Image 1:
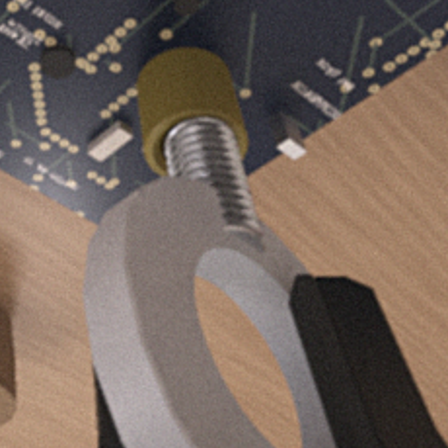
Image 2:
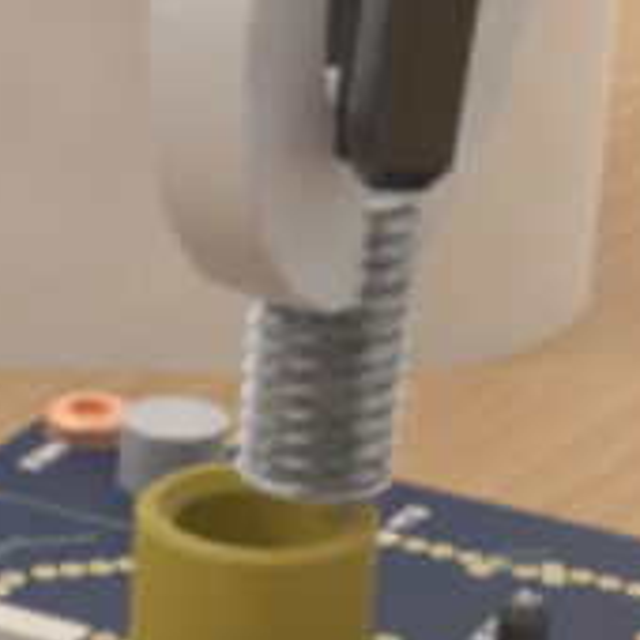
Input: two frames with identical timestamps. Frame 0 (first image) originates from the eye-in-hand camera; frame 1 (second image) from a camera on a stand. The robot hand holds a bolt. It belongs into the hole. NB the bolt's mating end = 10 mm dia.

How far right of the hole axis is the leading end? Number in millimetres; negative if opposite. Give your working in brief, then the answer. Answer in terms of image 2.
Leading end at x=314, y=475, hole at x=257, y=507
Gap along the axis ≈ 1.8 mm
Pushed straight in, it lands at x=312, y=503
Its miss has a component of 54.7 px right
Scale that way ≈ 16.16 px/mm
Offset = 54.7 / 16.16 = 3.4 mm
So: 3.4

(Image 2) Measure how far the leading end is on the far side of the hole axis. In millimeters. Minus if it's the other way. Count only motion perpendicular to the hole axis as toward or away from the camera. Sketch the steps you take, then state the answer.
Image 2: leading end at x=314, y=475, hole at x=257, y=507
Image 1: leading end at x=199, y=141, hole at x=196, y=149
Let g be the gap along the axis, d the offset away from image 2's camera, and s the offset to the right in image 2
s ≈ 3.4 mm
In image 2 it looks 2.2 mm out along the axis: 0.92 g + 0.4 d = 2.2
In image 1 it looks 0.7 mm across the axis (right is positive): -0.86 d + 0.51 s = 0.7
Solving: g = 1.9 mm, d = 1.2 mm
So: 1.2

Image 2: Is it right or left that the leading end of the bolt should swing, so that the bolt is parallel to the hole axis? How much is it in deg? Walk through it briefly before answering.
Leading end at x=314, y=475
20 mm back along its center line: x=345, y=166
If it were straight, that would be at x=336, y=165
The difference has a component of 8.9 px right
At about 16.91 px/mm, that's 8.9 / 16.91 = 0.5 mm
Its rear end leans asin(0.5 / 20) = 1° that way, so its leading end points left
So: 1° right
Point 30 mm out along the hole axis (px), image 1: x=233, y=340
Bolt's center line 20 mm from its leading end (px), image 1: x=226, y=258
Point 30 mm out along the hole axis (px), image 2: x=286, y=34
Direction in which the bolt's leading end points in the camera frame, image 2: [-0.05, 0.89, 0.46]
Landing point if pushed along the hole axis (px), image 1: x=197, y=132

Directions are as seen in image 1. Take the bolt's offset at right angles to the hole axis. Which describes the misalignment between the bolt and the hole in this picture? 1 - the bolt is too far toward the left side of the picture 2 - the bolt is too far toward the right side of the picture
2

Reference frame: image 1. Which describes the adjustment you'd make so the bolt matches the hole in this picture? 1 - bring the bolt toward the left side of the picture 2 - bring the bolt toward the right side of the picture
1

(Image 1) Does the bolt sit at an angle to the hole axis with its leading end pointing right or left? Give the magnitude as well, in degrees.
1° left
